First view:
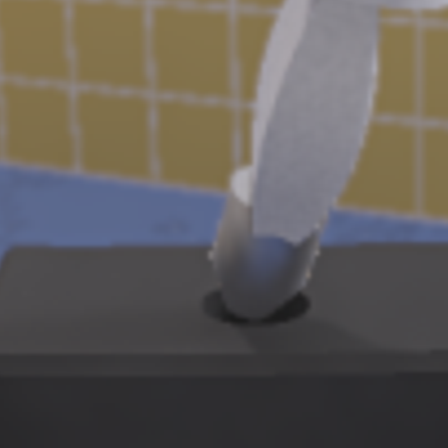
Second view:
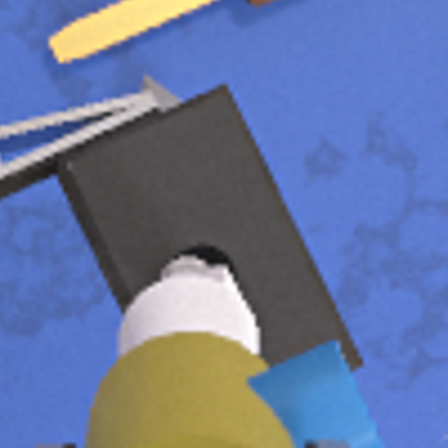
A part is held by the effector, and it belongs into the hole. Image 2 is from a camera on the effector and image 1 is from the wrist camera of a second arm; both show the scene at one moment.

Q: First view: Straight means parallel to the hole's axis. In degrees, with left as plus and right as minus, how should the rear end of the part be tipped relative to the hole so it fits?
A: +15°

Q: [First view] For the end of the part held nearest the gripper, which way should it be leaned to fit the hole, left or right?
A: left

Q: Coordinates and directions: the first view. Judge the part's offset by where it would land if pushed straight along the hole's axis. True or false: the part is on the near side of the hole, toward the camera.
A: True

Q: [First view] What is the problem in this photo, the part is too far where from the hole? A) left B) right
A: A

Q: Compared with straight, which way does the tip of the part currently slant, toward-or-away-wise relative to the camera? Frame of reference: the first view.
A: Away from the camera

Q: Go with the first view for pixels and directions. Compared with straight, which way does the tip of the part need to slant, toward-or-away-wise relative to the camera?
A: Toward the camera

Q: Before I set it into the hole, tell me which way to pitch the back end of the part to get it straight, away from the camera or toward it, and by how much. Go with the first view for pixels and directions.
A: Away from the camera by 12°
